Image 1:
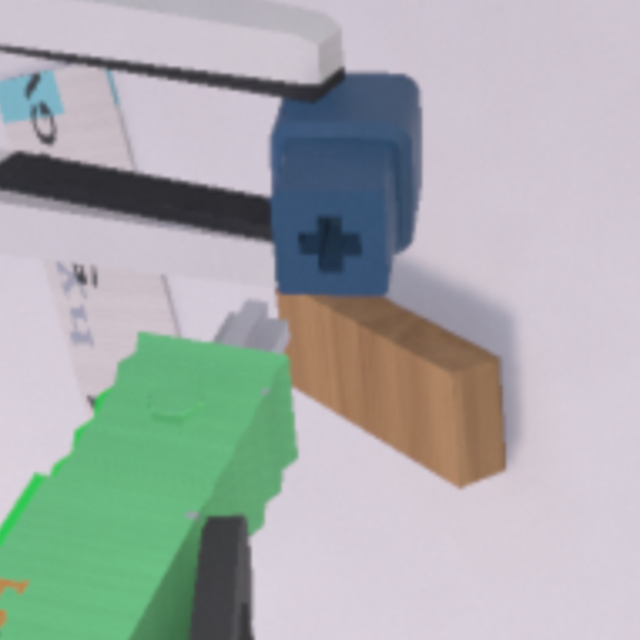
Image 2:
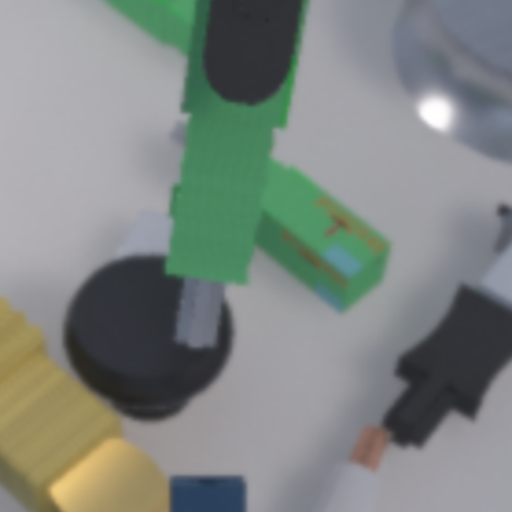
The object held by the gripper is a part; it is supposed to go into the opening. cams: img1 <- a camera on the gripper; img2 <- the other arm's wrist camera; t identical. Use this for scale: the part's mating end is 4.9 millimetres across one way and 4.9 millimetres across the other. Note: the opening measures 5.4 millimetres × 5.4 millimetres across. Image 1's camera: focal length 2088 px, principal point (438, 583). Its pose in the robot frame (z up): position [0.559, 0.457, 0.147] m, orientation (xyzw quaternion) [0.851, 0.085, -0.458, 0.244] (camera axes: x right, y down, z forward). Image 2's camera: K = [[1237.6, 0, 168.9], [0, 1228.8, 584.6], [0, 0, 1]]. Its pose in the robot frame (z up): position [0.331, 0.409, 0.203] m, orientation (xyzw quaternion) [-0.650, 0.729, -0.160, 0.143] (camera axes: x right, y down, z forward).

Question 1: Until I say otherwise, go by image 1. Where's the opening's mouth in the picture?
(330, 244)
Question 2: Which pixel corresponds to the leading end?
(260, 324)
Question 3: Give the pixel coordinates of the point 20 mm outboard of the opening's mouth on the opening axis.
(304, 357)
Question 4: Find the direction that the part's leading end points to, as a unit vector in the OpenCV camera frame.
[0.28, -0.67, 0.69]
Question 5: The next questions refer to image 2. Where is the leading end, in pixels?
(194, 342)
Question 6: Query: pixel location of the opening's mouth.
(207, 481)
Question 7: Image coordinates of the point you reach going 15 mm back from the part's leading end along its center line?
(214, 220)
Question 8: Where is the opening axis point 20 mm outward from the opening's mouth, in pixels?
(209, 326)
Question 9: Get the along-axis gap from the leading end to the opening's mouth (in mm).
18.2
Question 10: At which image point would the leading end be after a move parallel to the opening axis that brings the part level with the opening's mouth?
(194, 485)
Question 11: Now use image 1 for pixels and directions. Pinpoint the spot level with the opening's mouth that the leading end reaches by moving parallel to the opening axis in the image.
(287, 224)
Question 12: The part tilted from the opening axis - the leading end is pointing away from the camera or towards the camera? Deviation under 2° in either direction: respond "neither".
towards
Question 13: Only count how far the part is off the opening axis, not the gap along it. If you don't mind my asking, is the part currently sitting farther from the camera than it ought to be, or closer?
closer
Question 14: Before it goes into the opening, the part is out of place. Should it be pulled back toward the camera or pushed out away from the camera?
Pushed out
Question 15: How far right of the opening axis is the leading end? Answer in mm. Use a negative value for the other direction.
-3.9
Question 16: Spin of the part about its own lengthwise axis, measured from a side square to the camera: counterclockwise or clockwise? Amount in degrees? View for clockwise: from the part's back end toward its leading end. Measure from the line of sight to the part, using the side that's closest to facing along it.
28° counterclockwise
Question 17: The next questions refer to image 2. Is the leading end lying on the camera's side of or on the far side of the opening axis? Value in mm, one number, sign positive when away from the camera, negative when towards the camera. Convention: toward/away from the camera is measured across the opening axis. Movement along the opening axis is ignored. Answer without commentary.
-3.6
